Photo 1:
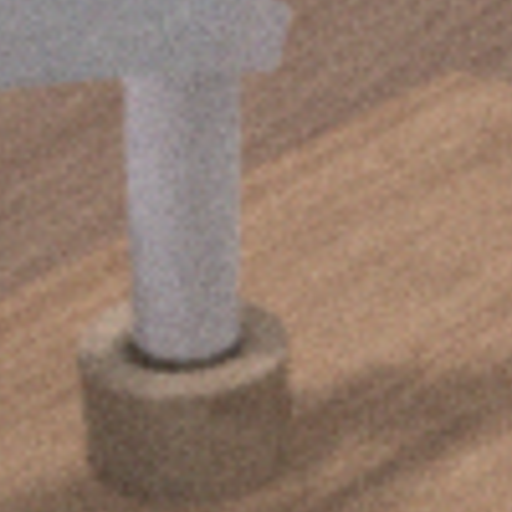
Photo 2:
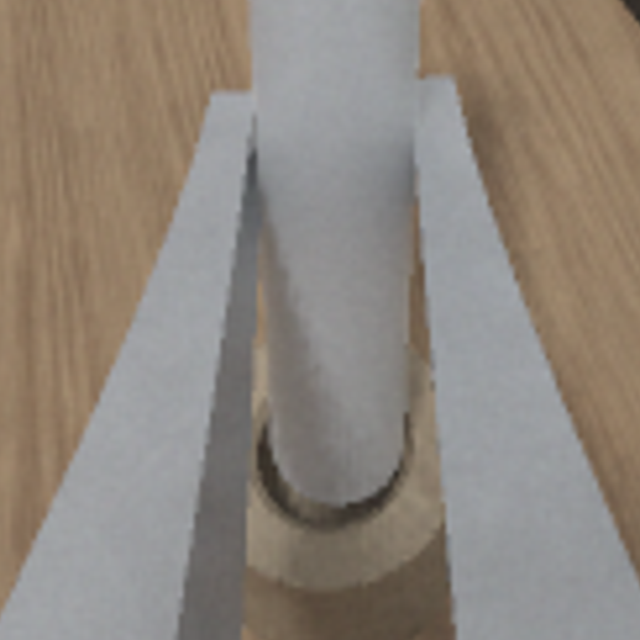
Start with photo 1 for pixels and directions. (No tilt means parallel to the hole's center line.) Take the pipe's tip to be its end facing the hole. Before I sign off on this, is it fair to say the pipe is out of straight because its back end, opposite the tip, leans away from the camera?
No
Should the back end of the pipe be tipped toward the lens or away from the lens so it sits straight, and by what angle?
Away from the lens, 3°
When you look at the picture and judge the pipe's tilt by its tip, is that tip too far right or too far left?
The tip is too far left.
